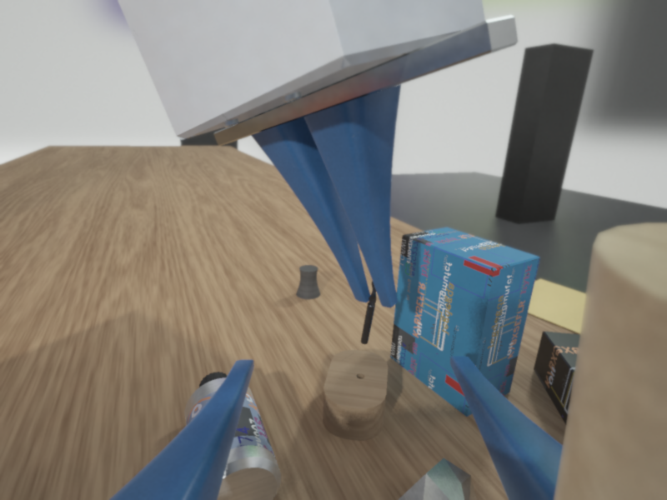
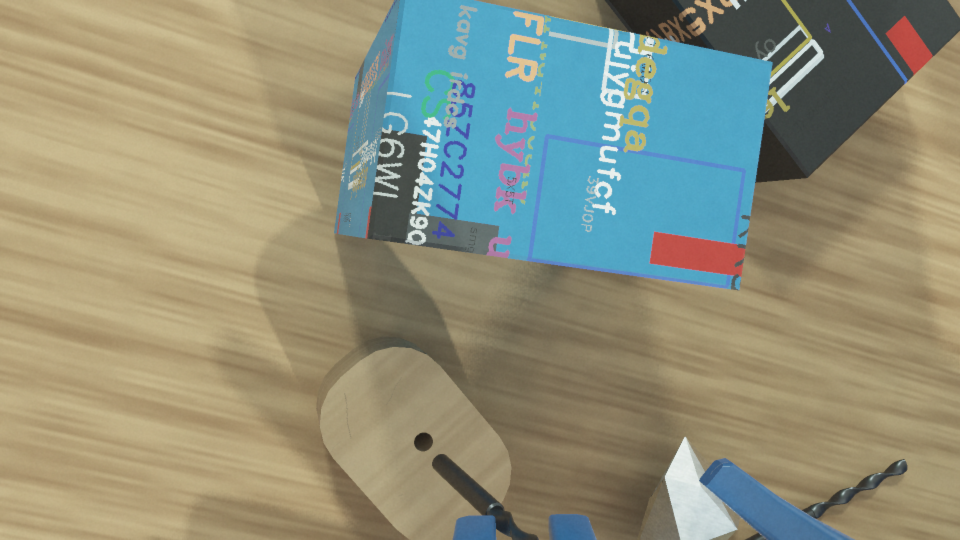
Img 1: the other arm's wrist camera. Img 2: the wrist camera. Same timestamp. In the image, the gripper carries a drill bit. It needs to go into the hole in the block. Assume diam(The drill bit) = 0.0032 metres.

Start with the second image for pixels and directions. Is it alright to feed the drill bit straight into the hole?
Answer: Not yet. Swing the drill bit's back end 12.7 deg left and 6.7 deg toward the top of the picture, pivoting on its leading end. Shift the drill bit 0.7 mm toward the bottom of the picture. Then push it straight in.
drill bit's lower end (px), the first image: (364, 342)
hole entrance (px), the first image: (360, 376)
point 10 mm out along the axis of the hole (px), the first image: (361, 357)
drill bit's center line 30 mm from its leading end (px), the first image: (374, 287)
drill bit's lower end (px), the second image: (439, 462)
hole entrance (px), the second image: (423, 441)
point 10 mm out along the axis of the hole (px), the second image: (432, 455)
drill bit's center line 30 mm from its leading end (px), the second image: (521, 537)
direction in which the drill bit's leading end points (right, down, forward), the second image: [-0.43, -0.16, 0.89]
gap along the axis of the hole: 17.3 mm
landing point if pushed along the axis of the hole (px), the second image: (423, 438)
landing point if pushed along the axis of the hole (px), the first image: (361, 375)
